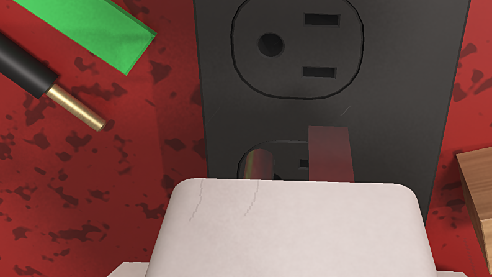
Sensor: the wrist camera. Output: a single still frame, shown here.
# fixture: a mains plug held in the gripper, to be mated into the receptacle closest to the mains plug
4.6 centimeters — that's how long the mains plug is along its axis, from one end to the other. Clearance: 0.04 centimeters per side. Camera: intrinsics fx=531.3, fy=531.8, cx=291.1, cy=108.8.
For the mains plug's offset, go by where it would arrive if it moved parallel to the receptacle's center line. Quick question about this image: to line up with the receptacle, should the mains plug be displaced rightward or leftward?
It should be displaced leftward.
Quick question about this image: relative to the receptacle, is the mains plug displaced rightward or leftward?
It's displaced rightward.
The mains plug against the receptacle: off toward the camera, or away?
away
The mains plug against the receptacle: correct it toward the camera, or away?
toward the camera
